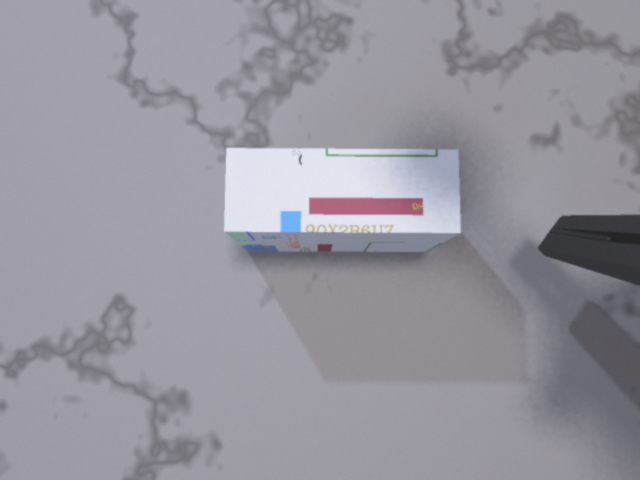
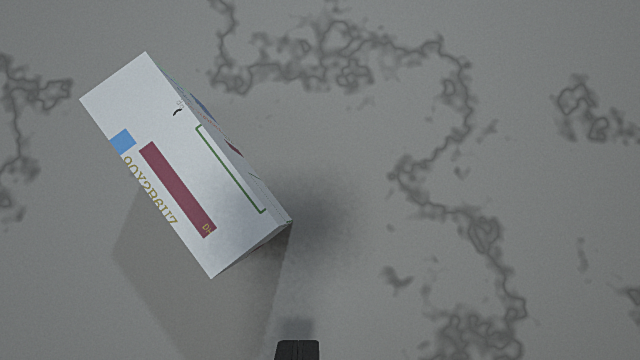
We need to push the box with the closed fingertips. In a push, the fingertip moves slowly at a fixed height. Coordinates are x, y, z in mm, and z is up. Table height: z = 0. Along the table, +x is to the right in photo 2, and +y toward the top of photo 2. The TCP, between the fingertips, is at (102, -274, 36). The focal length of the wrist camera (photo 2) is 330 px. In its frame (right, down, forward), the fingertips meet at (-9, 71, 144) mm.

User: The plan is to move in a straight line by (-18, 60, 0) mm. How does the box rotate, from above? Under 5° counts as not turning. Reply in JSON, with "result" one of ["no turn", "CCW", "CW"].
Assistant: {"result": "CCW"}

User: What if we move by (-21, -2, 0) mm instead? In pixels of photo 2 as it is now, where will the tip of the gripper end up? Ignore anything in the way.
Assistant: (251, 347)

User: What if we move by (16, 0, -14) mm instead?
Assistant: (334, 331)
